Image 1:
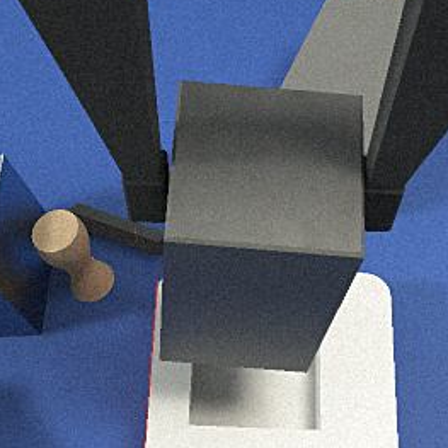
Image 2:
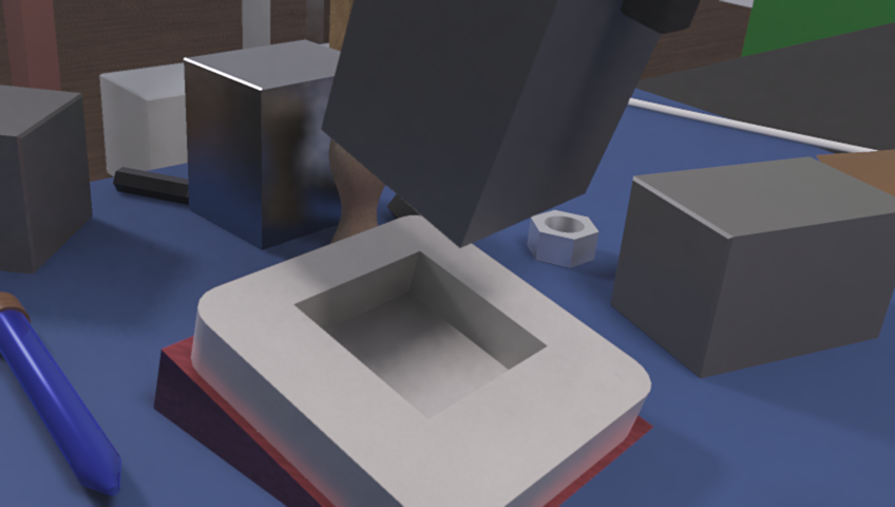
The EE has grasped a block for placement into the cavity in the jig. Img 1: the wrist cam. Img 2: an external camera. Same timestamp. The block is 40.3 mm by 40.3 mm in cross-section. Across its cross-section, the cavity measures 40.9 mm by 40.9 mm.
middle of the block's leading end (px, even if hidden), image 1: (236, 301)
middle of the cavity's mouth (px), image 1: (255, 367)
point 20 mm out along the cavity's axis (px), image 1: (258, 341)
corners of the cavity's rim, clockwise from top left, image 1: (194, 307), (319, 311), (320, 430), (188, 425)
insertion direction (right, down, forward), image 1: [0.05, 0.40, 0.92]
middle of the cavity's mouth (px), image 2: (423, 325)
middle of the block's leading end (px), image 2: (455, 165)
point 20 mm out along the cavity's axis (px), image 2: (445, 253)
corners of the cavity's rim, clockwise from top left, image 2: (293, 304), (420, 250), (547, 346), (428, 419)
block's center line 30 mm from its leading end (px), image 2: (502, 36)
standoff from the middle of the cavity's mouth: 36.5 mm
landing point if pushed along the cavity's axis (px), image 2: (415, 301)
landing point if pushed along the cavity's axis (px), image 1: (234, 353)
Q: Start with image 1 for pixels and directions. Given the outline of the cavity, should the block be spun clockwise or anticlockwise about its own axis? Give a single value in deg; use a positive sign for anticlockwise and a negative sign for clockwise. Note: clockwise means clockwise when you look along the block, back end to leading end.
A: +1
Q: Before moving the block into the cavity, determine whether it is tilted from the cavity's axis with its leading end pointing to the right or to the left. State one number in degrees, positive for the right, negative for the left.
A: -5
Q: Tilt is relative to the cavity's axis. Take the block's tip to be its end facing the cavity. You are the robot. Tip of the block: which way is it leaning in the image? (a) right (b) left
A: b
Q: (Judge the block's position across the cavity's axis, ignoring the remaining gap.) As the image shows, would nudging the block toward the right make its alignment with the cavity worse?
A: No
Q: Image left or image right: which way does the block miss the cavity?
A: Image left
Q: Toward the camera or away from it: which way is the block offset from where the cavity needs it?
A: Away
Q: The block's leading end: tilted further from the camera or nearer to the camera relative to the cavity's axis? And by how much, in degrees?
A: further, 1°
